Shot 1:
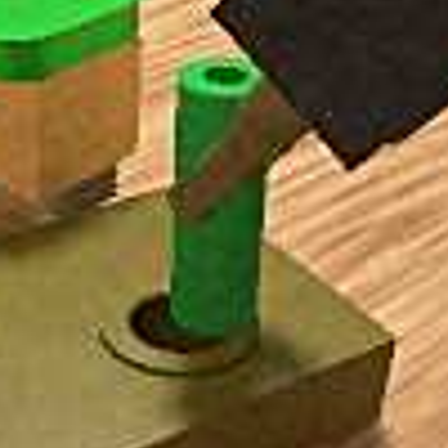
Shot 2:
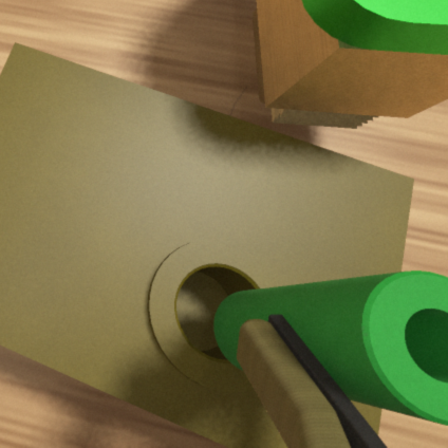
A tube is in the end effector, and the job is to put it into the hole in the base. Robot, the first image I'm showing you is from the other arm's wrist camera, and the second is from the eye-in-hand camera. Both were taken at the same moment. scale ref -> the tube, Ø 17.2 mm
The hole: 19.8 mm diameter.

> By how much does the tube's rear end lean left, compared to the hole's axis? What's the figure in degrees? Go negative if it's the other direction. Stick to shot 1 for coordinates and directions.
2
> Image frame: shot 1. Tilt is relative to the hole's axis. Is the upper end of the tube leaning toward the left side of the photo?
Yes
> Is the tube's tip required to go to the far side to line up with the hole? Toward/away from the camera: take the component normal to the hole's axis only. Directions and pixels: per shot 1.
No
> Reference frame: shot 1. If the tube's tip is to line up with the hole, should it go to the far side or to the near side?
Near side
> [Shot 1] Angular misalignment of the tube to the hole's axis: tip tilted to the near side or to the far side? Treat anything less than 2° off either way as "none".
none
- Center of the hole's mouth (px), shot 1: (179, 320)
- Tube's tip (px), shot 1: (213, 311)
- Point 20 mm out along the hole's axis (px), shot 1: (185, 235)
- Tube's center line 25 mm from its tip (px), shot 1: (219, 203)
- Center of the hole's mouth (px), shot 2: (222, 311)
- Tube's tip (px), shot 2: (253, 331)
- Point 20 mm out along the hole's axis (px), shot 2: (263, 314)
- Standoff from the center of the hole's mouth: 0 mm
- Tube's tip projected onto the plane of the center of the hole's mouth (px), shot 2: (252, 331)
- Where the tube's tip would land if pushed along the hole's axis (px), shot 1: (213, 312)
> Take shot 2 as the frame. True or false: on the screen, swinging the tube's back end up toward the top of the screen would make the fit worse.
True
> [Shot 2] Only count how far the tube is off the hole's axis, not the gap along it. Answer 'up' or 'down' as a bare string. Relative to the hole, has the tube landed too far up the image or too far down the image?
down
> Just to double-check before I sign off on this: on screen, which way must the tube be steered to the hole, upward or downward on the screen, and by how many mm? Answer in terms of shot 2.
Upward, 3 mm
